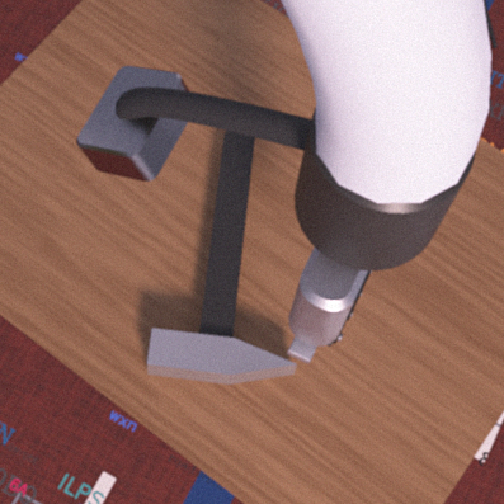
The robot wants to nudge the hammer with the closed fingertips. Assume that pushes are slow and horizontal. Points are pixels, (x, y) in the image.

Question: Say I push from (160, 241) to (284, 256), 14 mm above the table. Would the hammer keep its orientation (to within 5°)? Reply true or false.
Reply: false
